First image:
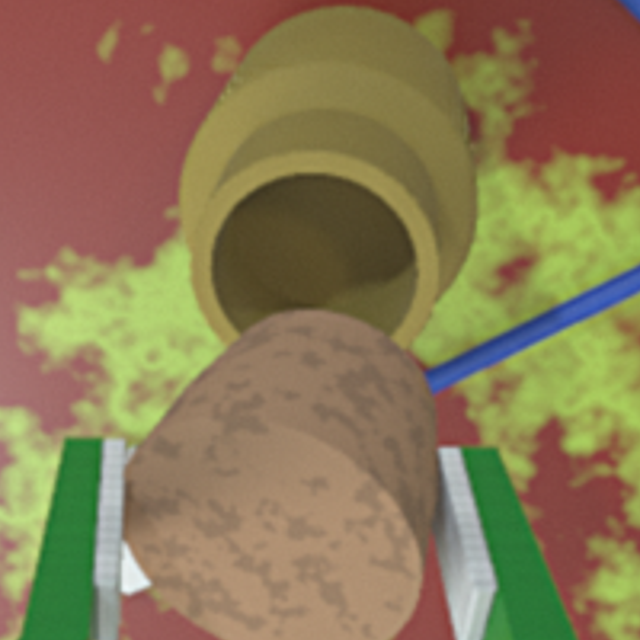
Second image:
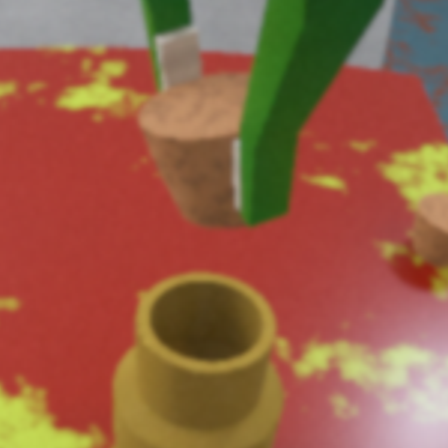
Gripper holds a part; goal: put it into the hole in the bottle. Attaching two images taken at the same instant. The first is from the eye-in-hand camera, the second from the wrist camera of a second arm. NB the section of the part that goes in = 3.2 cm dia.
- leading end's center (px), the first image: (327, 403)
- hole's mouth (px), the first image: (313, 272)
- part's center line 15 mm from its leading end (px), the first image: (291, 481)
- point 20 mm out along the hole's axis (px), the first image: (302, 322)
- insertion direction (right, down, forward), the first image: [0.14, -0.36, 0.92]
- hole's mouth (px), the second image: (206, 319)
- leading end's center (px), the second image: (235, 197)
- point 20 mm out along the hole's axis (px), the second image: (212, 267)
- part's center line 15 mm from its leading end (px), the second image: (223, 143)
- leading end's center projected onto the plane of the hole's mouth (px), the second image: (219, 330)
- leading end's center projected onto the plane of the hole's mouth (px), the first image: (346, 267)
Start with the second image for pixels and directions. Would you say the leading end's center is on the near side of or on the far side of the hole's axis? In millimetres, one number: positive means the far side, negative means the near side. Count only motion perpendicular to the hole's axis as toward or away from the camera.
-4
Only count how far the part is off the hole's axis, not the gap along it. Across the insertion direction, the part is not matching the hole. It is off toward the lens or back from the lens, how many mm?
Toward the lens, 4 mm.
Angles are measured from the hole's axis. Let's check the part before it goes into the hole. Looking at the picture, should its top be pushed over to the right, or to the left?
Right
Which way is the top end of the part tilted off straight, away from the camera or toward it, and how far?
Away from the camera, 4 degrees
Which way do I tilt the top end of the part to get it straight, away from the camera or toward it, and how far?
Toward the camera, 4 degrees
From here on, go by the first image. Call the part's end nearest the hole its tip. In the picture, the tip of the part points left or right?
right
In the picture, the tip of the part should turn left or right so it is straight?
left
